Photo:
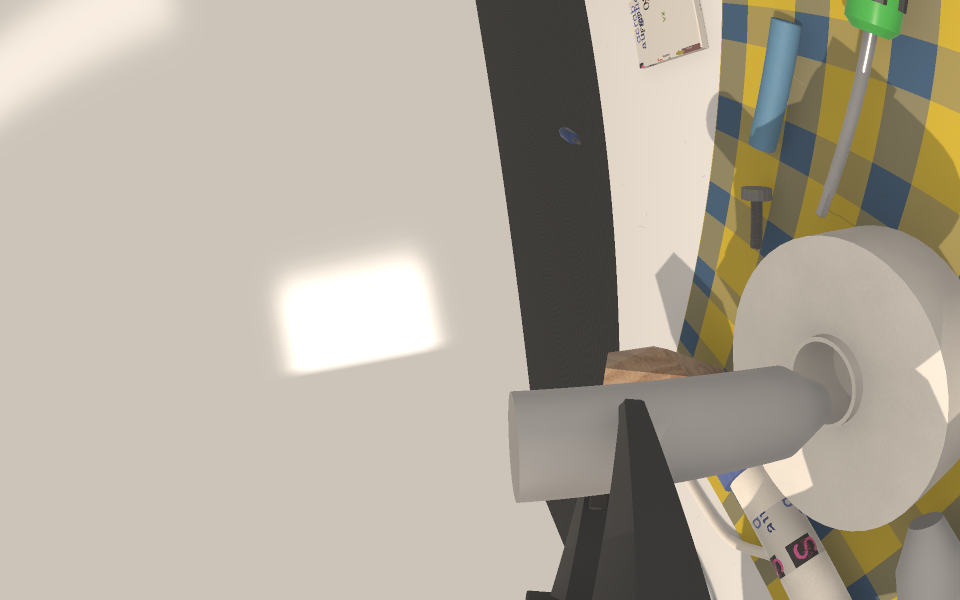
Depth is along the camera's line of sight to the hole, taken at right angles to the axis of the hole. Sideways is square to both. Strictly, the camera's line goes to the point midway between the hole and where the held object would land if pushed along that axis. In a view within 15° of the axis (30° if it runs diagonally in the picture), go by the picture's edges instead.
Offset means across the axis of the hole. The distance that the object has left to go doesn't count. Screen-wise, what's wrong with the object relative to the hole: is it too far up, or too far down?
It's too far down on the screen.
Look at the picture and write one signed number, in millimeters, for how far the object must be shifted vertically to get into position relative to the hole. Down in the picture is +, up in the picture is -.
-5 mm
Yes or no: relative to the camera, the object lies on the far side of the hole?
No
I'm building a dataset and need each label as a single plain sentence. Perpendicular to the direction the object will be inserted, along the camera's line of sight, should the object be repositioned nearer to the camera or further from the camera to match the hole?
It should be repositioned further from the camera.
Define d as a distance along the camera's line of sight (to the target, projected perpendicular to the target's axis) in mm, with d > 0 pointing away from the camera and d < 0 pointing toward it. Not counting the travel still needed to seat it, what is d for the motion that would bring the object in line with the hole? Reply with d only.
5
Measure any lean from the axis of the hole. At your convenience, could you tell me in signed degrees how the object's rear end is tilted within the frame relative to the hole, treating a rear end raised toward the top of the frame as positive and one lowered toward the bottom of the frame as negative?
+10°
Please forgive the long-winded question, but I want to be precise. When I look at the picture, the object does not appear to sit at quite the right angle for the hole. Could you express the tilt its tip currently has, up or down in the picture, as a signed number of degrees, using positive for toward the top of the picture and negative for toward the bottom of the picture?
-10°
